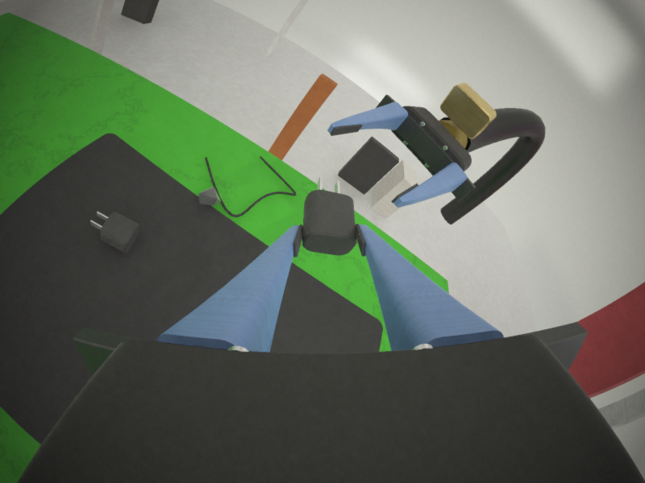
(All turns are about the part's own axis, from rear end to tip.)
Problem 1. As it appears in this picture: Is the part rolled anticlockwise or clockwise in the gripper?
clockwise
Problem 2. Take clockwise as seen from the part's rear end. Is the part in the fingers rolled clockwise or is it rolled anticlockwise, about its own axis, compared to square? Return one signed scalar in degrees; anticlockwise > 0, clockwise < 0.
-19
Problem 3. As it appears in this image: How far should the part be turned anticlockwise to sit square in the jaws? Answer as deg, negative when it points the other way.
+19
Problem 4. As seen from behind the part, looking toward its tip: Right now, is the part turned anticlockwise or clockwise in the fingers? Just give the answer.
clockwise
